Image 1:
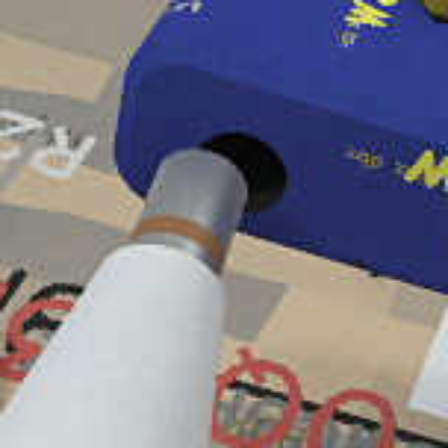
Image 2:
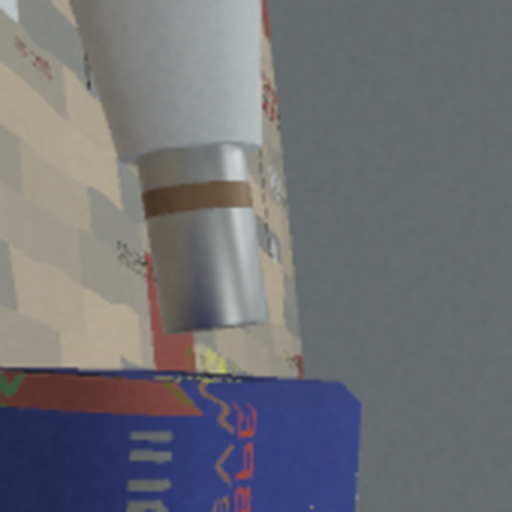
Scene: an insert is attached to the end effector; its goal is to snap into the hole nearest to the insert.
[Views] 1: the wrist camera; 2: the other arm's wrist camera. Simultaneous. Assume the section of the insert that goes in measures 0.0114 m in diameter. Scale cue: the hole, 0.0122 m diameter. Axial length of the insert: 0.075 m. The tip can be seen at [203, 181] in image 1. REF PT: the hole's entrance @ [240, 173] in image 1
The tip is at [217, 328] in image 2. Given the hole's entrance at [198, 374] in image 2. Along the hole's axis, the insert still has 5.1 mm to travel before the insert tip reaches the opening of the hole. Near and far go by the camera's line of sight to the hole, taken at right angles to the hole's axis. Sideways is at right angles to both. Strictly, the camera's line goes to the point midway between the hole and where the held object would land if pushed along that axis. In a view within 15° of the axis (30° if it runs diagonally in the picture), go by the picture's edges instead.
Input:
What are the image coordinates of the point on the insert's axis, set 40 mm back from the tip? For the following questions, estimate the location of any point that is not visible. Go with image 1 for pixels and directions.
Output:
[110, 429]

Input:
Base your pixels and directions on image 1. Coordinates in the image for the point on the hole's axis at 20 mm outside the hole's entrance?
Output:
[198, 258]

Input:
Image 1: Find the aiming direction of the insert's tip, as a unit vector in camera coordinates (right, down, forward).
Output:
[0.09, -0.73, 0.68]

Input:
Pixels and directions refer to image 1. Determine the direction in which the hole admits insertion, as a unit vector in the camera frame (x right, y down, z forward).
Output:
[0.07, -0.58, 0.81]

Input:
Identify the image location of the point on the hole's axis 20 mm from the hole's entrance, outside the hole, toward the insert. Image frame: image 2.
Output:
[208, 186]

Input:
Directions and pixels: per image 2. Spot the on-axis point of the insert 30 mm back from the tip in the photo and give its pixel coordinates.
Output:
[175, 50]

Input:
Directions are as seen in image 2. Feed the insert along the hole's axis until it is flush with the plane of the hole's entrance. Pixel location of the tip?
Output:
[214, 374]

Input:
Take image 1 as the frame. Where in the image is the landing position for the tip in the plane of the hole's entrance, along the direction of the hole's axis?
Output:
[214, 161]

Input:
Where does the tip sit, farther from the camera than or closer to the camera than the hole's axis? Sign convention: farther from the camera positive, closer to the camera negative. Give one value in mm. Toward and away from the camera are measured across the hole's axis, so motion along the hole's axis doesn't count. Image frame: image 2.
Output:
3.2

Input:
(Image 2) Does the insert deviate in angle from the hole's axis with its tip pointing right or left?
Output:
right

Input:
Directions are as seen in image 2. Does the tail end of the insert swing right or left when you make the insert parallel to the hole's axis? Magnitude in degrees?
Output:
right, 12°

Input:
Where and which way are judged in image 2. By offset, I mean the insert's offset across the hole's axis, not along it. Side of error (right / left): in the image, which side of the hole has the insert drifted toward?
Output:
Right
